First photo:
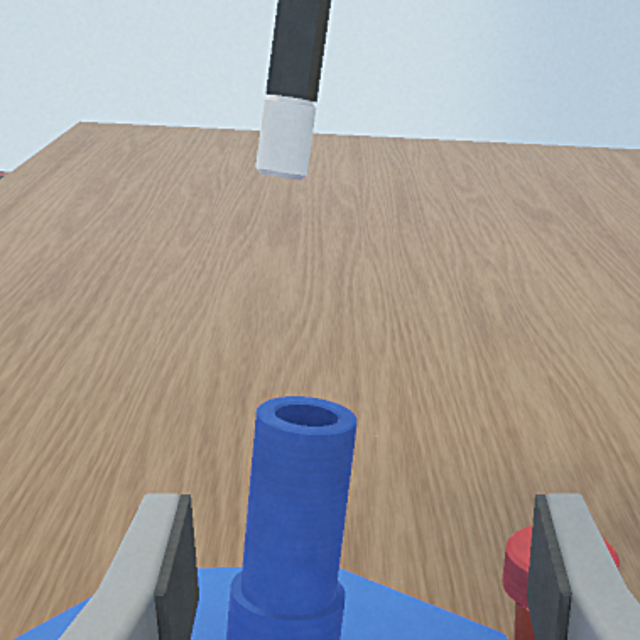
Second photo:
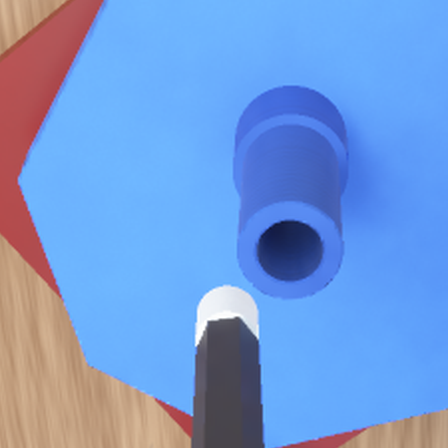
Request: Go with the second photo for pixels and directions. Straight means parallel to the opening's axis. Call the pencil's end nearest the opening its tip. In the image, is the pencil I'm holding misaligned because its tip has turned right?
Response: No
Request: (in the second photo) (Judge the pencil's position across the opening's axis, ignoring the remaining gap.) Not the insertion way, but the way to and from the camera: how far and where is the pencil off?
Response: 8.9 mm too close to the camera
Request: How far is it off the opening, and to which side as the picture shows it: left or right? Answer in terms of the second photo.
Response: 10.2 mm to the left
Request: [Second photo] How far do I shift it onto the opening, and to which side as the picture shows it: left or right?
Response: 10.2 mm to the right
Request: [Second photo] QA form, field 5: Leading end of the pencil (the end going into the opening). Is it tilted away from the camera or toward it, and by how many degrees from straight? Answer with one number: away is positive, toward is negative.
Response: 7.8°
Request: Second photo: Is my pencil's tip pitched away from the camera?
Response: Yes.
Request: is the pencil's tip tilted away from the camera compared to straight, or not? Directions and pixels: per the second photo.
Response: yes
